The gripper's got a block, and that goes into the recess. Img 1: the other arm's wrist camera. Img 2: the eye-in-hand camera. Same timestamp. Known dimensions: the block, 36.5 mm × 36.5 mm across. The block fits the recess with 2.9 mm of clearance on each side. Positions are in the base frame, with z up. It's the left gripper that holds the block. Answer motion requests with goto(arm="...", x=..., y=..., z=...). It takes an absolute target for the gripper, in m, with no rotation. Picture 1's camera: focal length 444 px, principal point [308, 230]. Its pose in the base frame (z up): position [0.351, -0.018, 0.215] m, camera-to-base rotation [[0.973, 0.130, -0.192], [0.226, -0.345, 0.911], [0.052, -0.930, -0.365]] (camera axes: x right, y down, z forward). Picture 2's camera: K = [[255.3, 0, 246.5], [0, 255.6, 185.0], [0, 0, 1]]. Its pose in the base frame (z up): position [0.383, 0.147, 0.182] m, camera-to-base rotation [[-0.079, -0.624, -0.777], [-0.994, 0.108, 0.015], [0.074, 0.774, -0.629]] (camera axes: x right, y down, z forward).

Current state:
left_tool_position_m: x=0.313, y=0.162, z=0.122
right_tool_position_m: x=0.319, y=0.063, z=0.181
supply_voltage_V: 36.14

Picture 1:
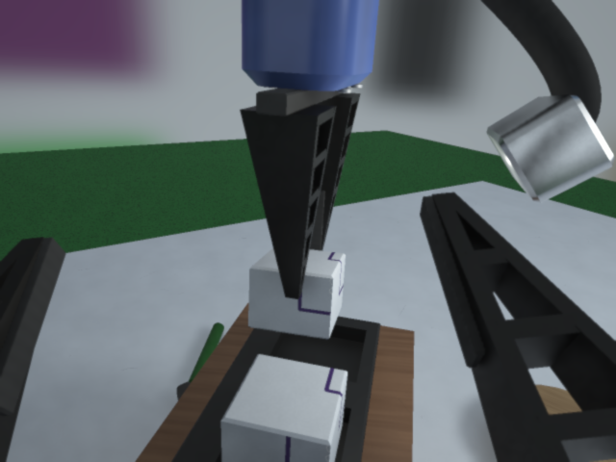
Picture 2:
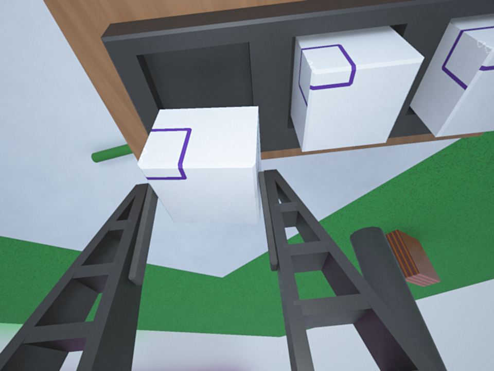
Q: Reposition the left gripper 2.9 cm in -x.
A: goto(arm="left", x=0.284, y=0.162, z=0.122)
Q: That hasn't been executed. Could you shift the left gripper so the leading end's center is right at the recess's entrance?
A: goto(arm="left", x=0.324, y=0.166, z=0.105)
